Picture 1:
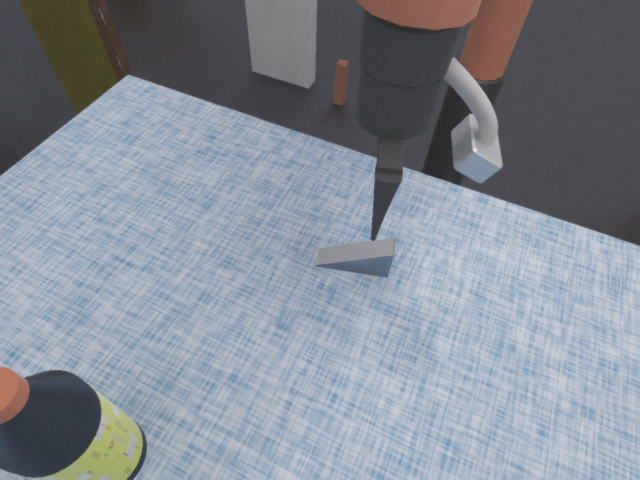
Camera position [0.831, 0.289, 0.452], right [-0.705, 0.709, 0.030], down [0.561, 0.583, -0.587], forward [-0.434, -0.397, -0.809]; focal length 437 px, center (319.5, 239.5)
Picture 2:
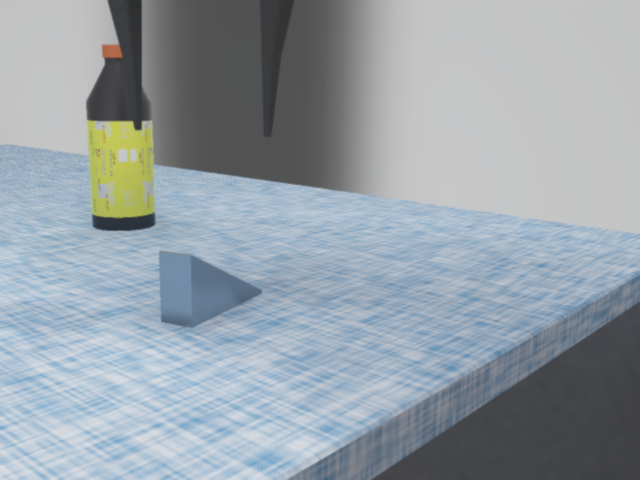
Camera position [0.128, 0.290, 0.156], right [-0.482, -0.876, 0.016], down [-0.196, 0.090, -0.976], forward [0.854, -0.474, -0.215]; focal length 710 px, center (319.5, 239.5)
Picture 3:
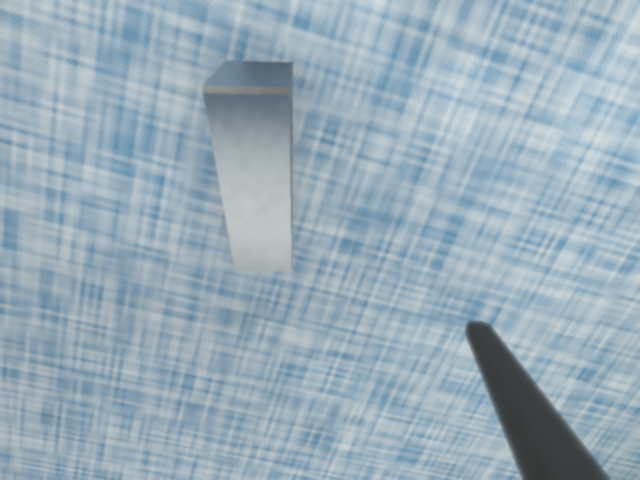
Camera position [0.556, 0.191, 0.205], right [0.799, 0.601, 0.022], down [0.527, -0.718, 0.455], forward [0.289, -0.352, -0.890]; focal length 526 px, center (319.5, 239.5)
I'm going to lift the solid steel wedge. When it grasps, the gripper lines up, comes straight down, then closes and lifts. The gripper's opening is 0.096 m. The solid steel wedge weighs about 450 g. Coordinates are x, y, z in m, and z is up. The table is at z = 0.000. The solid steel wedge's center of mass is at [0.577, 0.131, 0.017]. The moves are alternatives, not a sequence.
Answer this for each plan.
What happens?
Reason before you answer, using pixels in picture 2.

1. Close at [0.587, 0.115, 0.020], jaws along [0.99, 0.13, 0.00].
Open fingertips: [190, 264] and [256, 294]
Their height above the table: 0.020 m
Way in: clear.
The fingers overlap it by 0.007 m from their tips.
They meet a corner or a slope.
That's too steep for friction to hold.
Answer: It slips out of the fingers as they lift.

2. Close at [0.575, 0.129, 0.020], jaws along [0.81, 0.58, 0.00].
Open fingertips: [152, 275] and [269, 294]
Their height above the table: 0.020 m
Way in: clear.
The fingers overlap it by 0.014 m from their tips.
Width at the pads: 0.024 m
Once gripped, the pads press on it head-on.
Weight: about 450 g
Center of mass: [203, 289], 0.001 m horizontally from the middle of where it's gripped
The pads can hold that.
Answer: It's held firmly, and lifts cleanly.

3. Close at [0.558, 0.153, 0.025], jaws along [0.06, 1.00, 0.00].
Open fingertips: [104, 297] and [250, 281]
Their height above the table: 0.025 m
Way in: clear.
The fingers overlap it by 0.024 m from their tips.
They meet a corner or a slope.
That's too steep for friction to hold.
Answer: It slips out as the fingers close.

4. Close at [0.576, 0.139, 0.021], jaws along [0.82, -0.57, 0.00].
Open fingertips: [171, 306] and [211, 267]
Their height above the table: 0.021 m
Way in: clear.
The fingers overlap it by 0.028 m from their tips.
They meet a corner or a slope.
That's too steep for friction to hold.
Answer: It slips out as the fingers close.

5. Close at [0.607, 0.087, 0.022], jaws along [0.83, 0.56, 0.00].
Open fingertips: [195, 256] and [302, 272]
Their height above the table: 0.022 m
Way in: clear.
Between the pads: nothing. They close 0.016 m short of it.
Answer: The fingers miss it, and close on air.

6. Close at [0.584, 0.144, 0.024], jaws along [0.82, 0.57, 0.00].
Open fingertips: [128, 269] and [242, 288]
Their height above the table: 0.024 m
Way in: clear.
The fingers overlap it by 0.013 m from their tips.
Width at the pads: 0.025 m
Once gripped, the pads press on it about 5° from head-on.
Weight: about 450 g
Center of mass: [203, 289], 0.006 m horizontally from the middle of where it's gripped
The pads can hold that.
Answer: It's held firmly, and lifts cleanly.
